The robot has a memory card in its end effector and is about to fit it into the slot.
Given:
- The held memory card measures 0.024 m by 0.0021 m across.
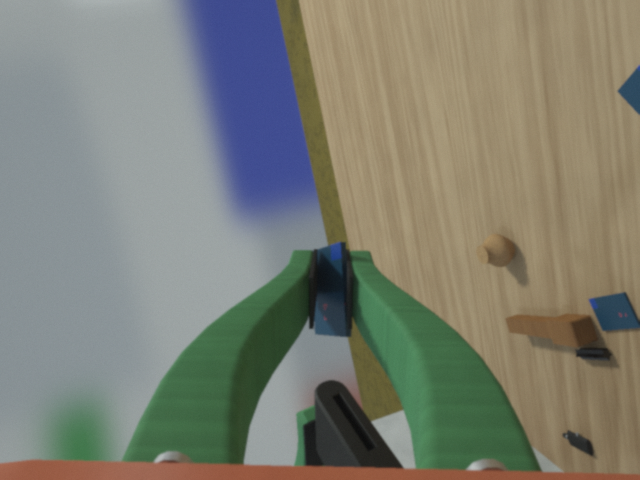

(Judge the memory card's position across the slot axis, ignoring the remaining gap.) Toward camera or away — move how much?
13.4 mm toward the camera.
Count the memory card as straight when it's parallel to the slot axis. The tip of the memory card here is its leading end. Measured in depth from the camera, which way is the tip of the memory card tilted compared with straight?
Toward the camera
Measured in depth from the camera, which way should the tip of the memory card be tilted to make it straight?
Away from the camera
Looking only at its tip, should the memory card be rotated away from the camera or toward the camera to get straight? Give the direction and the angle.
Away from the camera, 39°
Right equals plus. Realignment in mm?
7.7 mm
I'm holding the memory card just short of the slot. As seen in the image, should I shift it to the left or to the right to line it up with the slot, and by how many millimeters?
To the right, 7.7 mm
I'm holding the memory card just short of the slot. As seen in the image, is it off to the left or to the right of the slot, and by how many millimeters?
To the left, 7.7 mm
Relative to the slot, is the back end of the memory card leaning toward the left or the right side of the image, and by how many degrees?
Toward the left side, 4 degrees
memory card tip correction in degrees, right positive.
-4
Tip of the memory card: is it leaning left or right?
Right.
